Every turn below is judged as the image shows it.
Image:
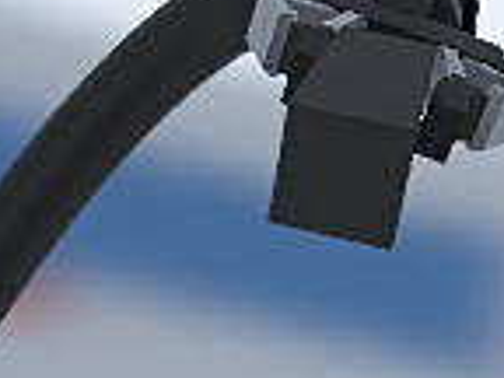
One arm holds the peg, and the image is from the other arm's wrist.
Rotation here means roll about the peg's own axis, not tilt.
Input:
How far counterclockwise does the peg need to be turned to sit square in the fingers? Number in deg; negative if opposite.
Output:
-8.5
